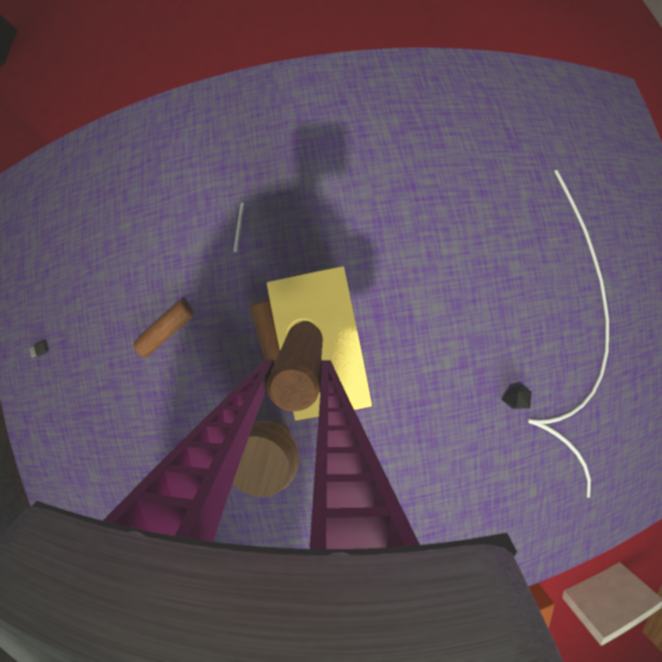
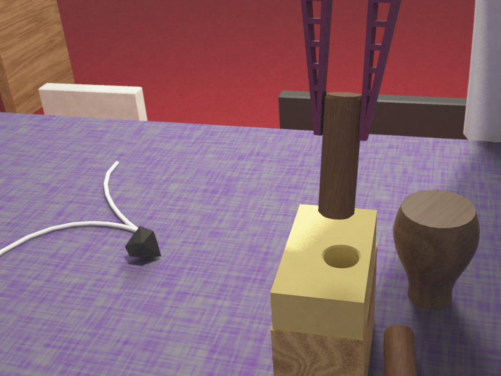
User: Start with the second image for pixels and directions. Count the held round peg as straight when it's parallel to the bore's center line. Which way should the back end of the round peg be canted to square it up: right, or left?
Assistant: It should be canted left.
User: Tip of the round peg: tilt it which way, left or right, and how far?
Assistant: 3.6° to the right
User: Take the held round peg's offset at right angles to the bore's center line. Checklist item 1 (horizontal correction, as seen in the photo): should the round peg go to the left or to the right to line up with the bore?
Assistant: Right
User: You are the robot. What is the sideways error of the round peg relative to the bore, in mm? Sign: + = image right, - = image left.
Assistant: -3.3 mm
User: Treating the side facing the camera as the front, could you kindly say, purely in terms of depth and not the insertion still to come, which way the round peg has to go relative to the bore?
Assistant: Toward the front
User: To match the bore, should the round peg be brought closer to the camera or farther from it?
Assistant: Closer
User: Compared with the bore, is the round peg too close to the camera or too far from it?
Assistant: Too far
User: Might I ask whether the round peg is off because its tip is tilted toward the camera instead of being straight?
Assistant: Yes
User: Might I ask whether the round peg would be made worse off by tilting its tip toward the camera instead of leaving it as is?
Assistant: Yes
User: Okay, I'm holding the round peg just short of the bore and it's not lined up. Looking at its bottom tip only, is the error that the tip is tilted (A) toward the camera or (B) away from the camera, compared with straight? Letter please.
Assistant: A
